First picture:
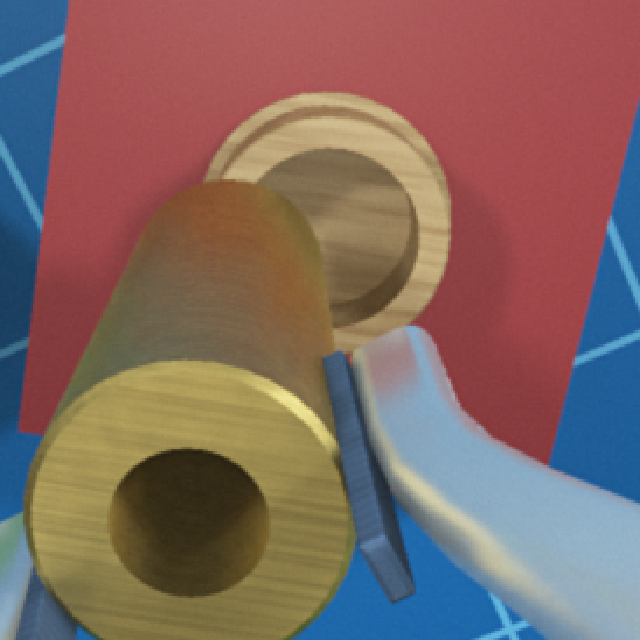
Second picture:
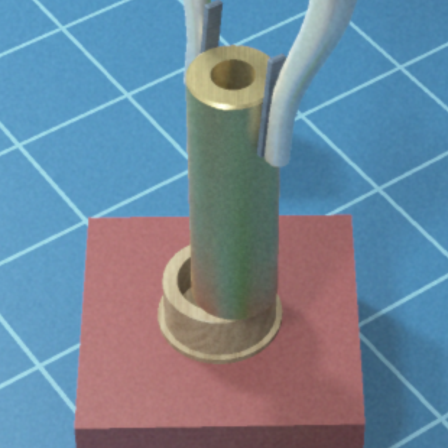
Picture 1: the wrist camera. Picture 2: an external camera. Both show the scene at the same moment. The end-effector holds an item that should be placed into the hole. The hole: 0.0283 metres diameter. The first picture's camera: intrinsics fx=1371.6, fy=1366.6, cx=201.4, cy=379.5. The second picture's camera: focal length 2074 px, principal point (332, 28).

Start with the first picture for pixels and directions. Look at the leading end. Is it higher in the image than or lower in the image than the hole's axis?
Lower
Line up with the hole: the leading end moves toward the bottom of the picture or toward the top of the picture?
Up
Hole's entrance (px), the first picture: (327, 240)
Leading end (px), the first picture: (228, 273)
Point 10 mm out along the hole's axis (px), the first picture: (329, 253)
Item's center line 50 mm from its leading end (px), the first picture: (212, 373)
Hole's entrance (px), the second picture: (219, 278)
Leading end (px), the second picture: (234, 287)
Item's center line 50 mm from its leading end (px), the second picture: (233, 176)
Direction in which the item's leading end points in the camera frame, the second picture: [-0.03, 0.75, 0.66]
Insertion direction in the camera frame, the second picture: [-0.03, 0.75, 0.66]
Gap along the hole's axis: 11.7 mm
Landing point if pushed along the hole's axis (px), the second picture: (234, 311)
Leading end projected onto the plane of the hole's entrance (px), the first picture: (231, 256)
